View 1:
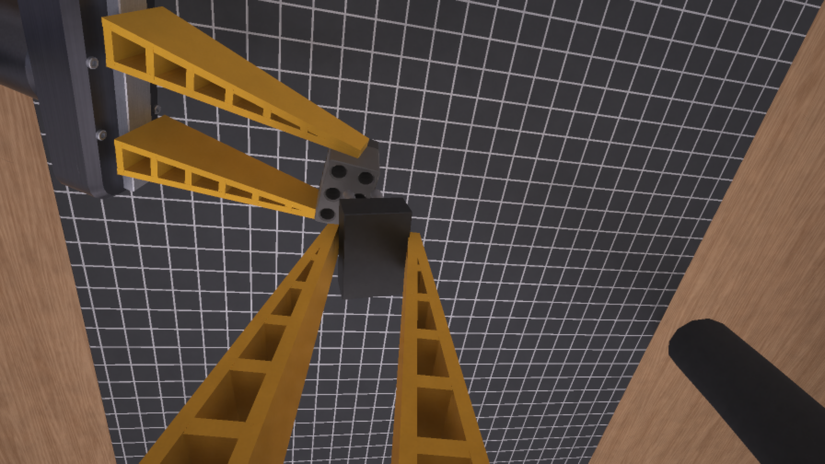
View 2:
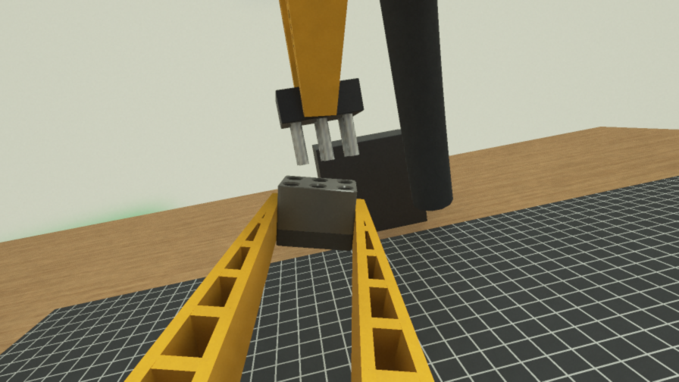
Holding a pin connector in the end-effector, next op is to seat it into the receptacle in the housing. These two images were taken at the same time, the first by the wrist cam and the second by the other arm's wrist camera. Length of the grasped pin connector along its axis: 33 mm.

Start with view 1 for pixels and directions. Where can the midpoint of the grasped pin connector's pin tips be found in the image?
[361, 219]
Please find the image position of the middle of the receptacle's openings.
[346, 197]
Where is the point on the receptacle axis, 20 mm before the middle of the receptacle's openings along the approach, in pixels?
[344, 225]
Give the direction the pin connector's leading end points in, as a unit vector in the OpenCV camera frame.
[-0.28, -0.46, 0.84]
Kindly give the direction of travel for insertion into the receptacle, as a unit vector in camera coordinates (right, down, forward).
[-0.08, -0.64, 0.76]
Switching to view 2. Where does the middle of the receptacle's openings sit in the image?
[319, 182]
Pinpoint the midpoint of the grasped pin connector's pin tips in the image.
[327, 160]
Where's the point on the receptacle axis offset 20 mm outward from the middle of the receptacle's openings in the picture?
[321, 139]
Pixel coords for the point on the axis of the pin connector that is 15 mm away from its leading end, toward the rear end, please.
[321, 128]
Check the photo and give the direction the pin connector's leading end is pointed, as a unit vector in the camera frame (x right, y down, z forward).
[0.18, 0.98, 0.12]
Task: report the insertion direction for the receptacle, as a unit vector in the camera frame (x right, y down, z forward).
[-0.07, 0.97, 0.24]
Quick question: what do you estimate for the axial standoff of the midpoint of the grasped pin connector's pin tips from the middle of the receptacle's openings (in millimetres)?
10
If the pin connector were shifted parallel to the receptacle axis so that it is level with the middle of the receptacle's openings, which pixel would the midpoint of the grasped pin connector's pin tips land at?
[326, 179]
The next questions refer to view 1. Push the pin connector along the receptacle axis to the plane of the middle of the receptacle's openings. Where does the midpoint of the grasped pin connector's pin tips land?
[361, 206]
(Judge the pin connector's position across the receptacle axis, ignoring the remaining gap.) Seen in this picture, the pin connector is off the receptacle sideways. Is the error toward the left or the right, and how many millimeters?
Toward the right, 7 mm
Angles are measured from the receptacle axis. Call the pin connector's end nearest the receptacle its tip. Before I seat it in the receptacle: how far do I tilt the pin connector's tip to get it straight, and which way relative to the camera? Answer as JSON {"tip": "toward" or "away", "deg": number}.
{"tip": "toward", "deg": 13}
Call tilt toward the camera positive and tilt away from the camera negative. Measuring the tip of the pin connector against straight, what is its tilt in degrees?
-13°
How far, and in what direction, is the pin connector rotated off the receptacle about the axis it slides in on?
12 degrees counterclockwise
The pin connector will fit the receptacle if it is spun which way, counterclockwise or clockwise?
clockwise
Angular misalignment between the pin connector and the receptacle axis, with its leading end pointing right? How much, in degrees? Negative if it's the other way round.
-10
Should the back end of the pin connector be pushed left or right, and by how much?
Left, 10°
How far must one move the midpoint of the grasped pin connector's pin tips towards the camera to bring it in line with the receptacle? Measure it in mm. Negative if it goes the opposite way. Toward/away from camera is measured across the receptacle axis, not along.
5
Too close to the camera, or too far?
Too far.
